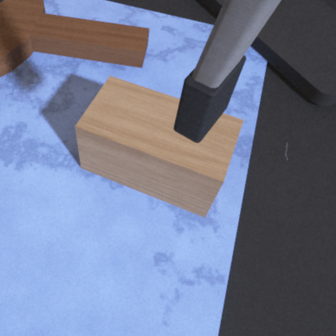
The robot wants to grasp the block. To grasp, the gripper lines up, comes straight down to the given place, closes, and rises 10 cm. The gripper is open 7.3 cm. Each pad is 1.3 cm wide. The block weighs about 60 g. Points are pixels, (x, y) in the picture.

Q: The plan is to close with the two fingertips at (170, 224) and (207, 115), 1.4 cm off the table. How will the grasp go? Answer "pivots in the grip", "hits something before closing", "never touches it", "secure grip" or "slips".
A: secure grip
